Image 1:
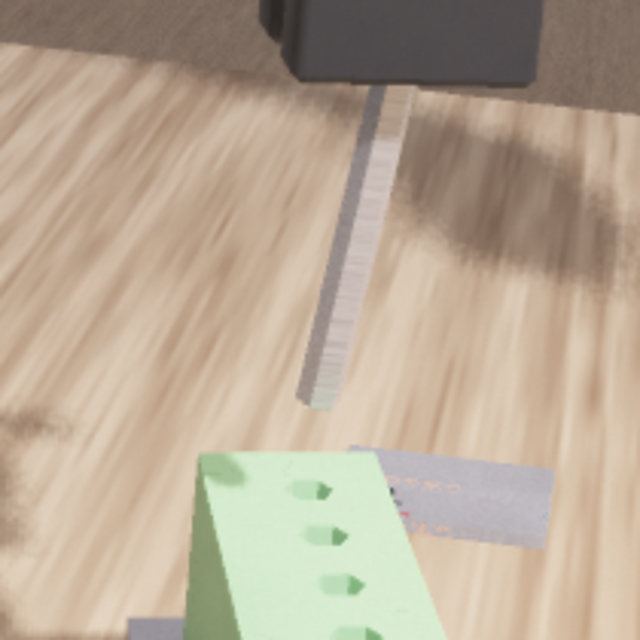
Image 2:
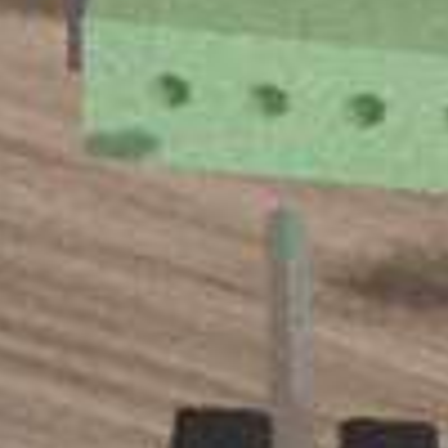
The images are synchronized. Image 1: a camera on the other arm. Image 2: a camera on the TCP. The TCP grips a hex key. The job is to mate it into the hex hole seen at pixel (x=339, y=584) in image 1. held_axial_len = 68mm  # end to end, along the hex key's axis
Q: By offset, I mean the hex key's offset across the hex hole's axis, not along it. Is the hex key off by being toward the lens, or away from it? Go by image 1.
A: Away from the lens, 7.2 mm.

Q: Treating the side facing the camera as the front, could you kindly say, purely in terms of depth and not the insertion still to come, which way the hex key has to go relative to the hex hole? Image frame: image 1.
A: Toward the front

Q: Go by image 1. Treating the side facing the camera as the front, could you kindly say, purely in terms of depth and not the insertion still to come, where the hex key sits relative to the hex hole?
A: Behind it

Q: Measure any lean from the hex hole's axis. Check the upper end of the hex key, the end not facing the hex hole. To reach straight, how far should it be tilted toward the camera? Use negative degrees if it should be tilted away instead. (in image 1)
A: -3°

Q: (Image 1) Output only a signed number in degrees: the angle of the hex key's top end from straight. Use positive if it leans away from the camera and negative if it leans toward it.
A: -3

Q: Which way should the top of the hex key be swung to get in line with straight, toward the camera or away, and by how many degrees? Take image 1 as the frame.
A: Away from the camera, 3°

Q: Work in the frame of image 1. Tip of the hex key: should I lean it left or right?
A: Right.

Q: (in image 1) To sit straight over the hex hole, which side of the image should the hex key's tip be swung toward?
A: Right

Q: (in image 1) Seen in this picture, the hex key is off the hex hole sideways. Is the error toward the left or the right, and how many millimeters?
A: Toward the left, 4.0 mm
